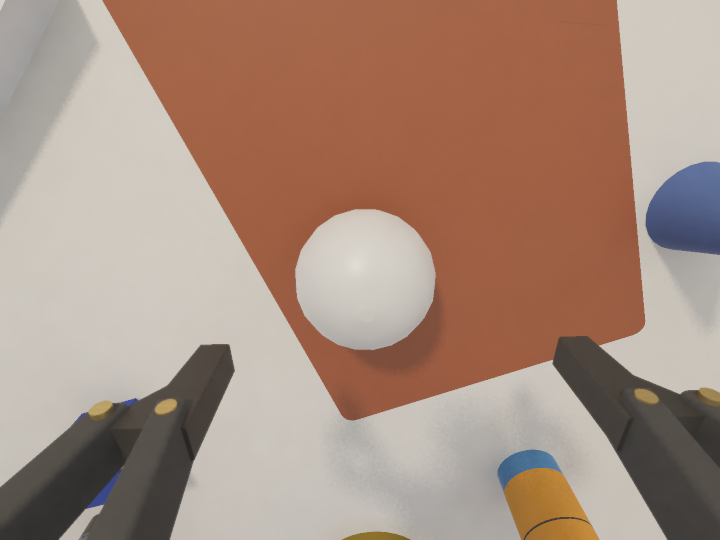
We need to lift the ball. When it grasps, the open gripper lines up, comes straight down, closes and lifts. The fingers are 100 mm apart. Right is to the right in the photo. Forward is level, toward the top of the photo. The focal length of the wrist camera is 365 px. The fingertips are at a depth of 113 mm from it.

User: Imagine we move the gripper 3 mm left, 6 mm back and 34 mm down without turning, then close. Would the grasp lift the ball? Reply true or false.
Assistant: false

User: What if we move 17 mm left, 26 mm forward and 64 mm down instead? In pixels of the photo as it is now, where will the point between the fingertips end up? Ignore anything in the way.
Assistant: (343, 214)

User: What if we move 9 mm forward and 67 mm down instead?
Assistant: (381, 247)
